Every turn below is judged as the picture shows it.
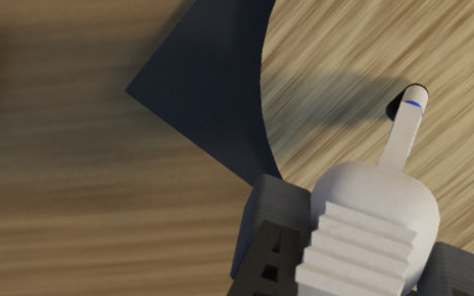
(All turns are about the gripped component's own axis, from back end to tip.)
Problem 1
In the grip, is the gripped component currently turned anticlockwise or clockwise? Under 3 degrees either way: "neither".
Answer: Anticlockwise

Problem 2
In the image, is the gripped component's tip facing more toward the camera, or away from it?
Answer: Away
